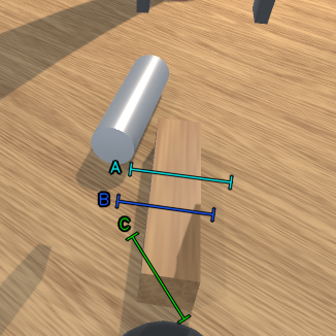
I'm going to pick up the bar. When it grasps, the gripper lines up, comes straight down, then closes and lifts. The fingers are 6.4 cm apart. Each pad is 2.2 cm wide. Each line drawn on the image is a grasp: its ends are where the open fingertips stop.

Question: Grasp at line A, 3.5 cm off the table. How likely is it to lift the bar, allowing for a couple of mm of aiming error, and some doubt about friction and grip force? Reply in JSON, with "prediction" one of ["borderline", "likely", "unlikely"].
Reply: {"prediction": "unlikely"}
